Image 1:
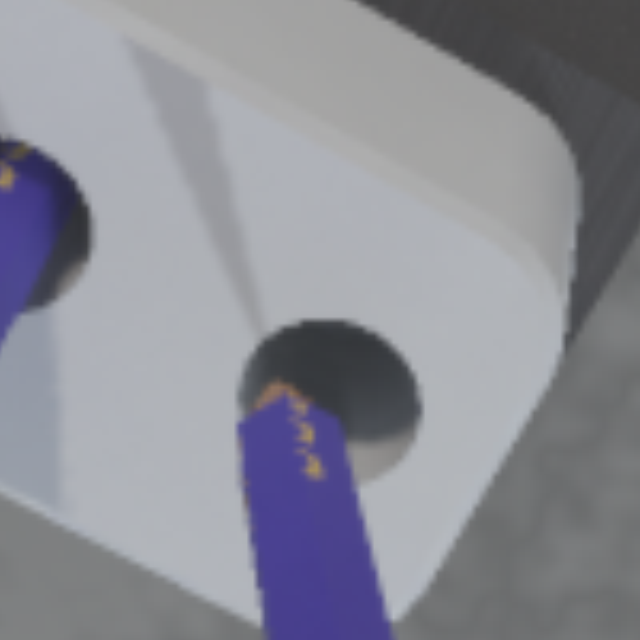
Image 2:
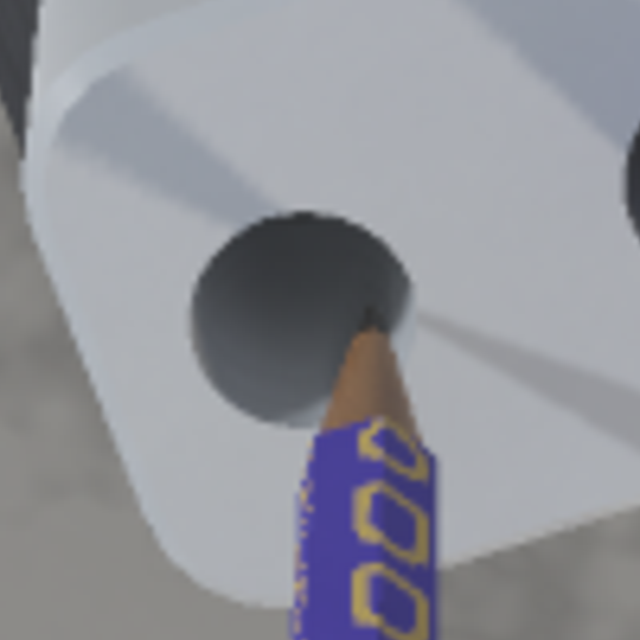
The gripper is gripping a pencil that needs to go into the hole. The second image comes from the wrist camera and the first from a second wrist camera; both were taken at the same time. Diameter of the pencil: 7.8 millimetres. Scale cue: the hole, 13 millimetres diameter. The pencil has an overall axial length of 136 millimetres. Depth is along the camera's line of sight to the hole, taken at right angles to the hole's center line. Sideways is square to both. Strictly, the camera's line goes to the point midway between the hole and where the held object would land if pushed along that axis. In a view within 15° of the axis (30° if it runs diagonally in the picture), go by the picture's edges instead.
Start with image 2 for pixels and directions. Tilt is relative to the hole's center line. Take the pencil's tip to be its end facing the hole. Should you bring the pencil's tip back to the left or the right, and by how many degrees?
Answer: The left, 3.9°

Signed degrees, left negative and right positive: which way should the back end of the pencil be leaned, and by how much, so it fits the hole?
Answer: +3.9°

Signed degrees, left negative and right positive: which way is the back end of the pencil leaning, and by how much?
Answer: -3.9°

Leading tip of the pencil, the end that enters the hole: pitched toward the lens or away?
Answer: Toward the lens

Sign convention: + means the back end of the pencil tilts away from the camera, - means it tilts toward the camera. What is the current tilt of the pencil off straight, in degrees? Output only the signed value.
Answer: +9.3

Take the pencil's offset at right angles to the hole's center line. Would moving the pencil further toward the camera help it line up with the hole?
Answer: No

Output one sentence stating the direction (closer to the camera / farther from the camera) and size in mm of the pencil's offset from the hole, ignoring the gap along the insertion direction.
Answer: The pencil is 1 mm closer to the camera.

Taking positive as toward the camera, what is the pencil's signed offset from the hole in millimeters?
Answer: +1 mm

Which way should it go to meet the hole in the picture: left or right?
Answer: Left

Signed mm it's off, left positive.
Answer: -4 mm

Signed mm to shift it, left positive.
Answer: 4 mm
